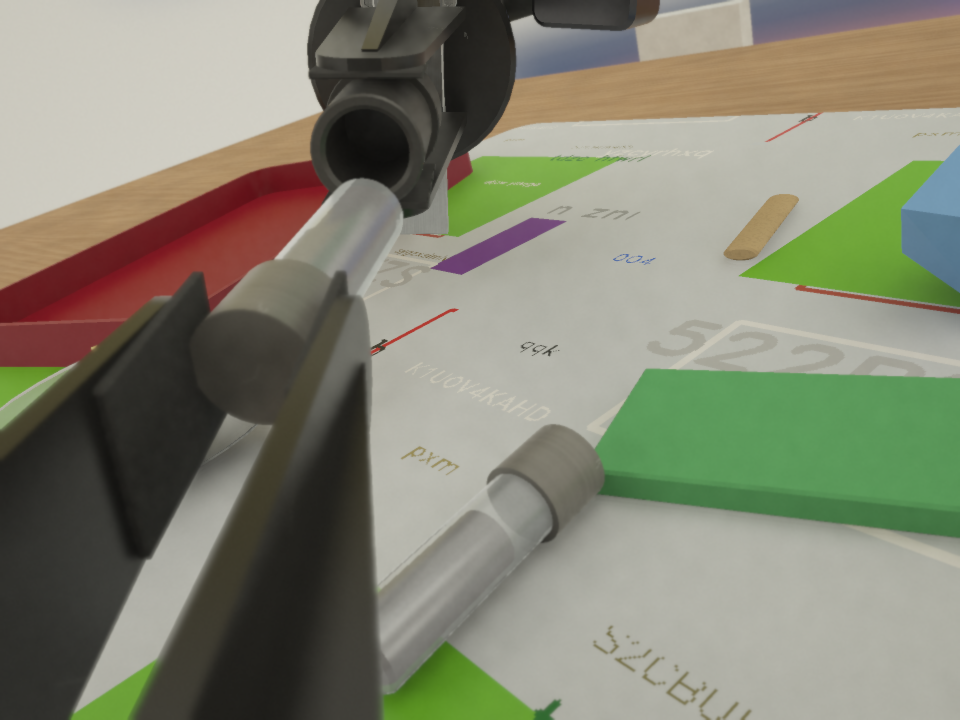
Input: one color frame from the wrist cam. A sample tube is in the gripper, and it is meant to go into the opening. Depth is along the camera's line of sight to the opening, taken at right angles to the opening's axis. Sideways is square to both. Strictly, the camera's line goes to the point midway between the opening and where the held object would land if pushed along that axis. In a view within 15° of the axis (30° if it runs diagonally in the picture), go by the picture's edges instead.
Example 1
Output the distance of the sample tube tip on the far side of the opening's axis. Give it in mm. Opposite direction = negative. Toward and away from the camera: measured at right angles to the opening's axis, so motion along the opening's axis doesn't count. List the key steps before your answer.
Tip at [367, 213], opening at [366, 153]
Gap along the axis ≈ 5.8 mm
Pushed straight in, it lands at [371, 203]
Its miss has a component of 43.4 px further from the camera
Scale that way ≈ 5.35 px/mm
Offset = 43.4 / 5.35 = 8.1 mm
So: 8.1
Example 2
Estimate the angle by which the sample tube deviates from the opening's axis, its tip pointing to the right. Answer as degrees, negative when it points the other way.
6
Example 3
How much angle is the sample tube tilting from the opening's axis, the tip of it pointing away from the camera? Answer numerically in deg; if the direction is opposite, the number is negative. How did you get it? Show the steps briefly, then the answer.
Tip at [367, 213]
50 mm back along its center line: [265, 353]
If it were straight, that would be at [315, 343]
The difference has a component of 31.0 px further from the camera
At about 7.09 px/mm, that's 31.0 / 7.09 = 4.4 mm
Its tail end leans asin(4.4 / 50) = 5° that way, so its tip points nearer to the camera
So: -5
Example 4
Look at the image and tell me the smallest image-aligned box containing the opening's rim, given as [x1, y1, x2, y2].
[324, 110, 409, 194]
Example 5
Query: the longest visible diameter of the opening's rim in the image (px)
88 px
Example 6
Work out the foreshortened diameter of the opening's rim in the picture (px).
81 px
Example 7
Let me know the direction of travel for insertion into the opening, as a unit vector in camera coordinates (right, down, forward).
[0.00, -0.48, 0.88]
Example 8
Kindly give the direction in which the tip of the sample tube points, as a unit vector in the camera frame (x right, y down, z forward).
[0.13, -0.50, 0.86]
